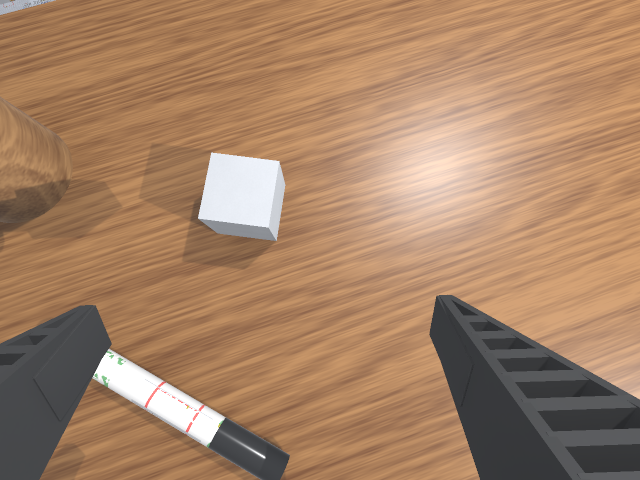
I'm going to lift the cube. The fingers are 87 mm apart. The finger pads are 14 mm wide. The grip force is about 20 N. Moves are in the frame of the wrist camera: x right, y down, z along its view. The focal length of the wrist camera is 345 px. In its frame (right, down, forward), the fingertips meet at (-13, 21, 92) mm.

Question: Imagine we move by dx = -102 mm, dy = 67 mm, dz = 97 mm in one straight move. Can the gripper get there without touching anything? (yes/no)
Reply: no

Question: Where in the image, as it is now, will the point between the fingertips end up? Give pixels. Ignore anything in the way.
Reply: (109, 401)

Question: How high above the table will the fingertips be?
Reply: 7 mm
